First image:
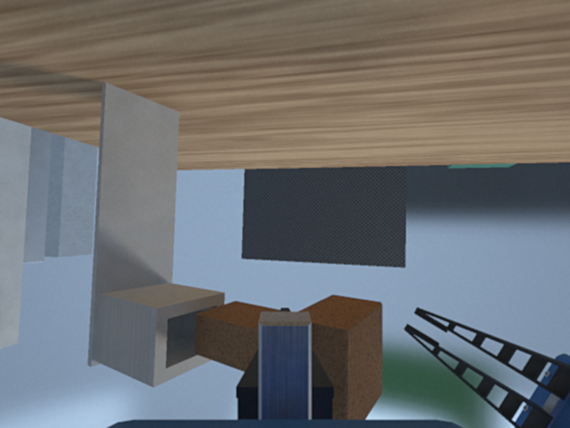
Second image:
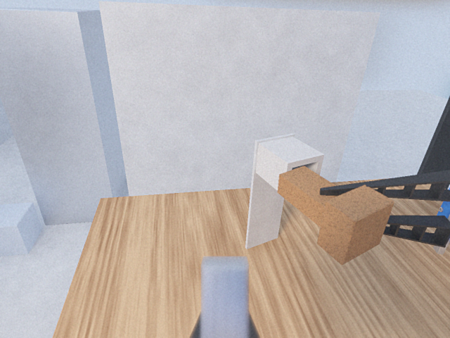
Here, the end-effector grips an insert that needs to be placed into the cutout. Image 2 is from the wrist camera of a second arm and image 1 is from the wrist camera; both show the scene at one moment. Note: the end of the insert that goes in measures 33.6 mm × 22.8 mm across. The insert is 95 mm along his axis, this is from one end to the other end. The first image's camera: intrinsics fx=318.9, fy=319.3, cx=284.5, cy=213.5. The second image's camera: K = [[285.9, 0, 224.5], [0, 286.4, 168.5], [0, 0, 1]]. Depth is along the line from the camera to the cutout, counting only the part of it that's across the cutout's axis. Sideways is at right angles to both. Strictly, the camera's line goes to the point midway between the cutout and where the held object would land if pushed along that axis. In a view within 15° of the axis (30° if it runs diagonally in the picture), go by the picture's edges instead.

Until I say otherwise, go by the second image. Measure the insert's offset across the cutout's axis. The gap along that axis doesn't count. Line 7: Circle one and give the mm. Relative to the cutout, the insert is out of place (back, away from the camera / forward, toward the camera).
Forward, toward the camera, 13.6 mm
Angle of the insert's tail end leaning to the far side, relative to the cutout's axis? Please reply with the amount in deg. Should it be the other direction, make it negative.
1
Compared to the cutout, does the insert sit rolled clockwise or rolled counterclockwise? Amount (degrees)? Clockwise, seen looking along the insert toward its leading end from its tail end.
Counterclockwise, 3 deg
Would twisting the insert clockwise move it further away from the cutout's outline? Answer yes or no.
No
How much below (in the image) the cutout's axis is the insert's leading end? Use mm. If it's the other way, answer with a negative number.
11.7
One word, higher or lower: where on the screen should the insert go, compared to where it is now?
higher
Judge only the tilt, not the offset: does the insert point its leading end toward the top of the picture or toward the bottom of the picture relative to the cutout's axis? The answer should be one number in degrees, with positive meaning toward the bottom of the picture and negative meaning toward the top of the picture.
1
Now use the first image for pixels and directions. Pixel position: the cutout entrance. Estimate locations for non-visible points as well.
(193, 334)
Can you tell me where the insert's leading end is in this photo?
(216, 325)
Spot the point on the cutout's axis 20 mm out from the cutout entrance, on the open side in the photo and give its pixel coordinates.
(219, 341)
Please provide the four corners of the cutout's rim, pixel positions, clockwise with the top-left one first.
(167, 318), (216, 305), (215, 347), (165, 368)
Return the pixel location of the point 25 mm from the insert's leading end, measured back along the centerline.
(248, 334)
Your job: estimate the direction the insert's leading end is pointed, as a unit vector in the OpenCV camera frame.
[-0.83, 0.00, 0.55]
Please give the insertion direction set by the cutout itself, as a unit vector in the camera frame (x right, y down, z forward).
[-0.85, 0.00, 0.53]
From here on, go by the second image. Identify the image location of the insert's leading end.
(290, 179)
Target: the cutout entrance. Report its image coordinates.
(303, 174)
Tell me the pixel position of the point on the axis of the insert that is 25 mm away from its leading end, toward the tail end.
(307, 191)
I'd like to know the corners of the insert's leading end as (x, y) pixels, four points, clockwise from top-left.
(279, 174), (304, 165), (301, 183), (277, 192)
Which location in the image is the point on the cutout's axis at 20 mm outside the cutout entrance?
(316, 183)
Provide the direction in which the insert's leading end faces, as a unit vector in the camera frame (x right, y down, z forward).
[-0.49, -0.44, 0.76]
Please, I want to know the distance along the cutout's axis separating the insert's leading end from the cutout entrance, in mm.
0.7 mm
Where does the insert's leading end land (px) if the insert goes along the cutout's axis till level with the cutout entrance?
(290, 178)
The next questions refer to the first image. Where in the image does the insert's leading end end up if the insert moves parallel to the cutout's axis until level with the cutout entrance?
(215, 325)
